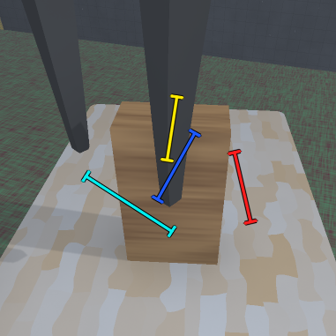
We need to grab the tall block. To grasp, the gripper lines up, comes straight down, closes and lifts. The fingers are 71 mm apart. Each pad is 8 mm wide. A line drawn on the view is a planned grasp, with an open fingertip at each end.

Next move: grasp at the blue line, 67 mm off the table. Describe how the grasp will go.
It's held firmly, and lifts cleanly.
